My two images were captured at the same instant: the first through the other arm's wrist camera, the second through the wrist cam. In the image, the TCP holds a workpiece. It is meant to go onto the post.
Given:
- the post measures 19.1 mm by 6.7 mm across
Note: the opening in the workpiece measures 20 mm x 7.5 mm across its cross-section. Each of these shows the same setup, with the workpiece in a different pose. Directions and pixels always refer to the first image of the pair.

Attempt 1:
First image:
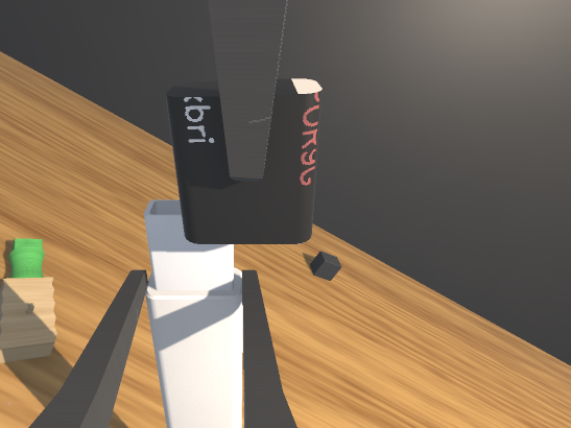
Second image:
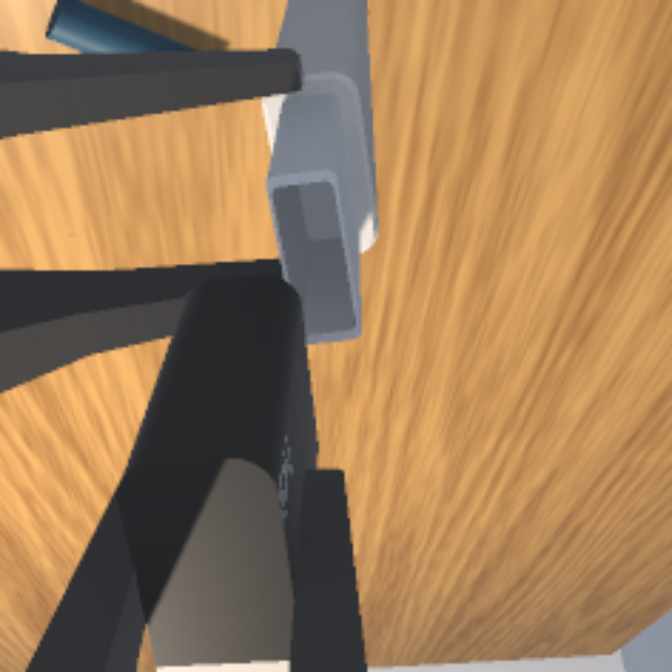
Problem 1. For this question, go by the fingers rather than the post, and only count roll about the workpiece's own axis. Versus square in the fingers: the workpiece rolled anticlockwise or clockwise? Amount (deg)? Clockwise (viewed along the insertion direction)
Anticlockwise, 5°
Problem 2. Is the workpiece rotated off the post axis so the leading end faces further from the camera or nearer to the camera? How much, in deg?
0°
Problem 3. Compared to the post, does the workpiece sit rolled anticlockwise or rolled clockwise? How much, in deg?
Clockwise, 3°
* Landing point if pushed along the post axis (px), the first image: (247, 229)

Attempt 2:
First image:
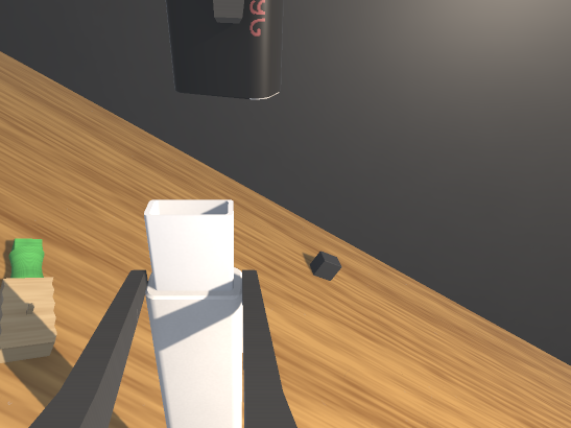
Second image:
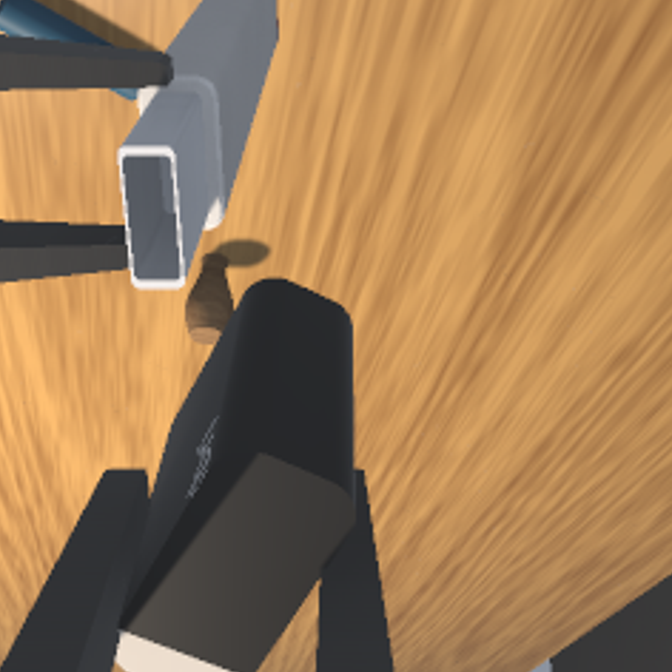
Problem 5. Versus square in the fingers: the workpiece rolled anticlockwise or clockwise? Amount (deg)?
Clockwise, 28°
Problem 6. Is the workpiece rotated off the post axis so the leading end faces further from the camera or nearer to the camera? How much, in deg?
Nearer, 1°
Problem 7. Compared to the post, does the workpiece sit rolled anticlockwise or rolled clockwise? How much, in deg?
Clockwise, 28°
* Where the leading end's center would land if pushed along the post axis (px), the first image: (227, 177)

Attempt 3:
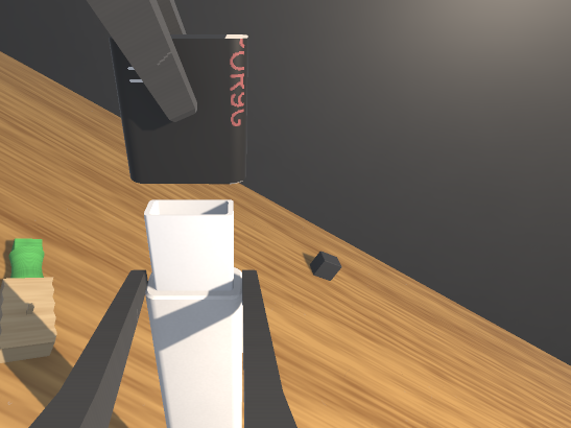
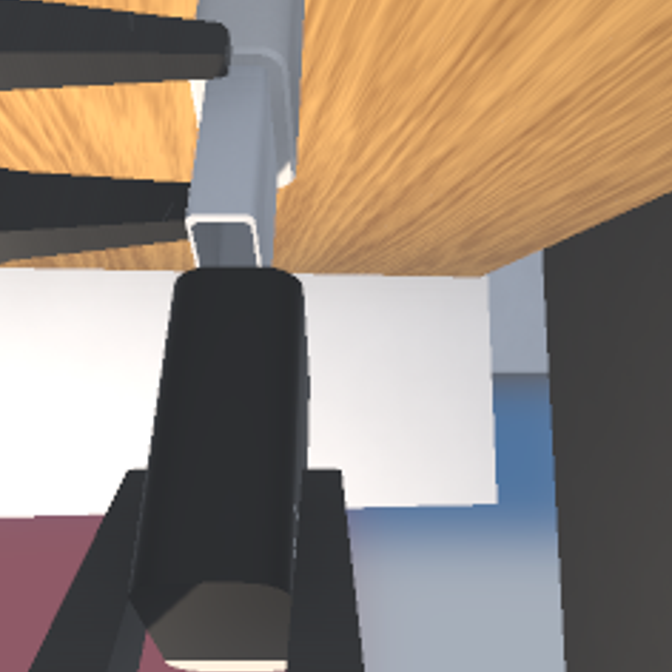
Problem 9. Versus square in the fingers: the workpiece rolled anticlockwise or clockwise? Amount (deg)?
0°
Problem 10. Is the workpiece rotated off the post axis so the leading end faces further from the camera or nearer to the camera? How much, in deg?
0°
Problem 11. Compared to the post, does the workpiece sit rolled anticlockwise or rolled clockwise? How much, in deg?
0°
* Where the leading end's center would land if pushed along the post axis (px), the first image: (192, 202)

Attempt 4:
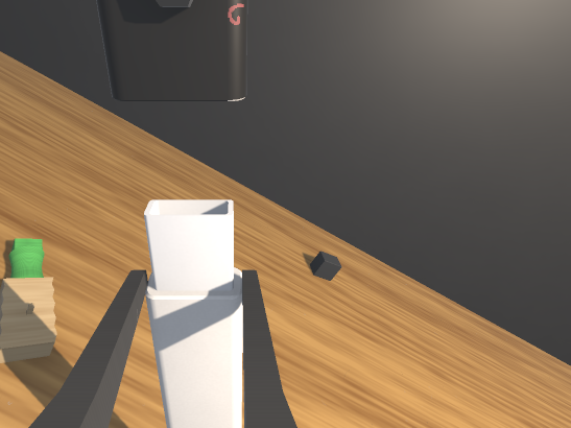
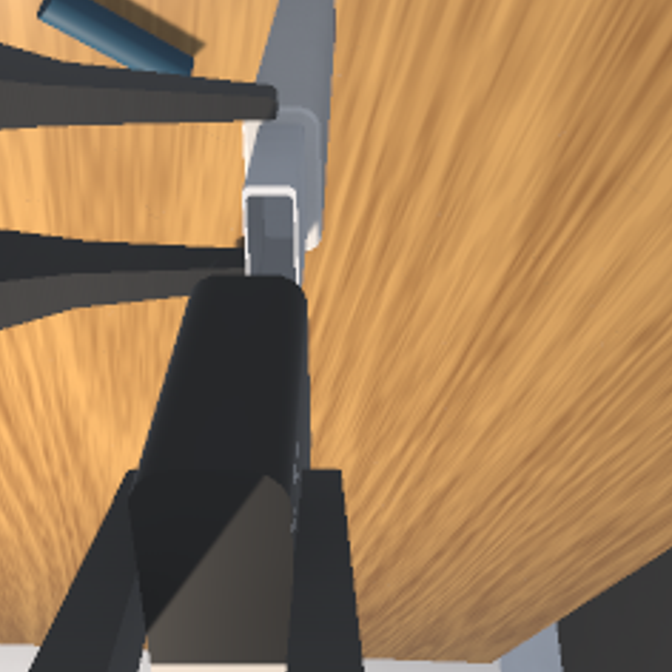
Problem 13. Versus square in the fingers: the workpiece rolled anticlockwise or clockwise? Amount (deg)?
0°
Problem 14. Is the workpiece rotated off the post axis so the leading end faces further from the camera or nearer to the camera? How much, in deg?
0°
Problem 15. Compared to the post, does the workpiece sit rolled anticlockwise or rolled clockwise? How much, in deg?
0°
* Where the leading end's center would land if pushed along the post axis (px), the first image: (189, 207)

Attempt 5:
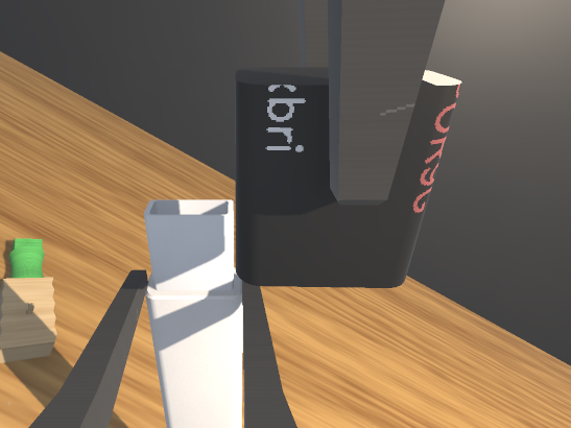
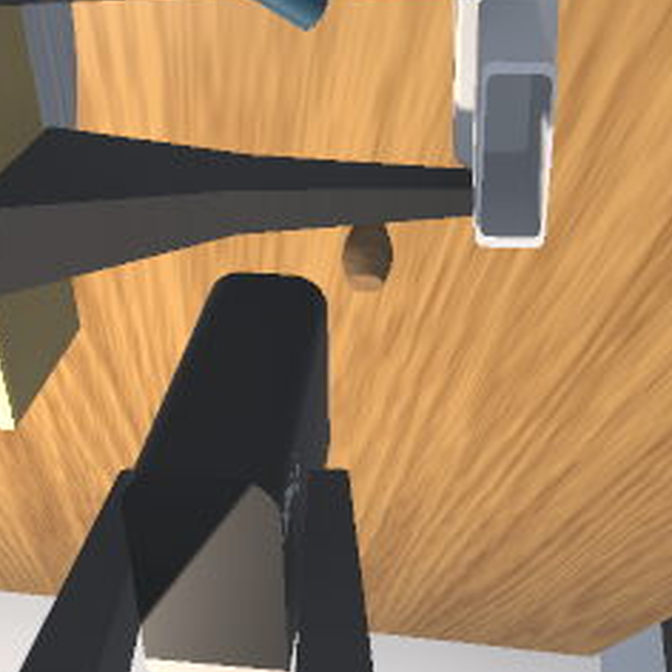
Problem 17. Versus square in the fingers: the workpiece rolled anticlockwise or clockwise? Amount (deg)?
0°
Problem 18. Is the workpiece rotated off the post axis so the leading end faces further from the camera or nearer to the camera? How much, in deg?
0°
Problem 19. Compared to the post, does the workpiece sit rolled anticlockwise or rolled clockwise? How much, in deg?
Clockwise, 1°
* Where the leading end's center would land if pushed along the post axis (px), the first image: (312, 285)
